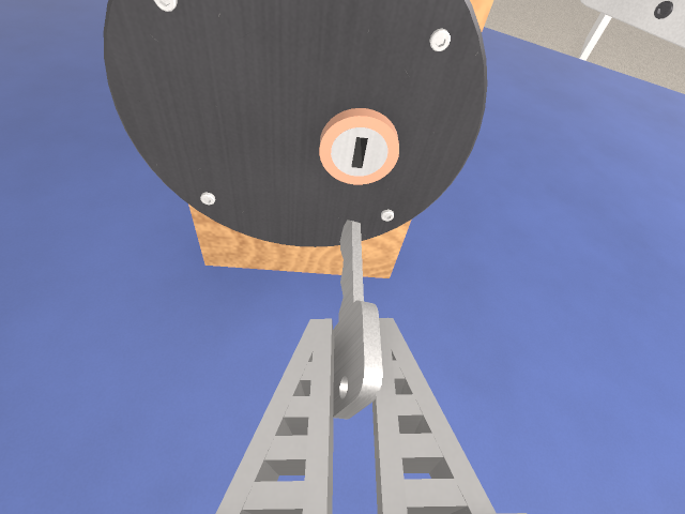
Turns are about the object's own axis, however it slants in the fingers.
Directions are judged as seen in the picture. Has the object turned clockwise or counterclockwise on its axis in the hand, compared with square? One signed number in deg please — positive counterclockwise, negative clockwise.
-23.1
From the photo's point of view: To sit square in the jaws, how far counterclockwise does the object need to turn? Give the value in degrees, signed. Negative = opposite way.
+23.1
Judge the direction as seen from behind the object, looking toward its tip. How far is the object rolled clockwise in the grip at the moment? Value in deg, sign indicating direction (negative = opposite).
+23.1
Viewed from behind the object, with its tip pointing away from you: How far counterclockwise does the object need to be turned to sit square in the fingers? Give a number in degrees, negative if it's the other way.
+23.1
